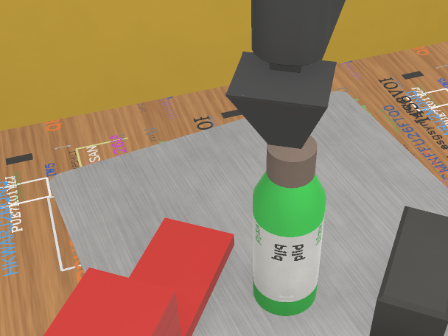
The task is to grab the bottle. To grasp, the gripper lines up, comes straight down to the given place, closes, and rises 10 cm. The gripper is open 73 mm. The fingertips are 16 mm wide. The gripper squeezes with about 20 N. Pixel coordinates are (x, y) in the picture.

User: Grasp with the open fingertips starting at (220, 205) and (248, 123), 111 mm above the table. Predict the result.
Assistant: The fingers miss it, and close on air.
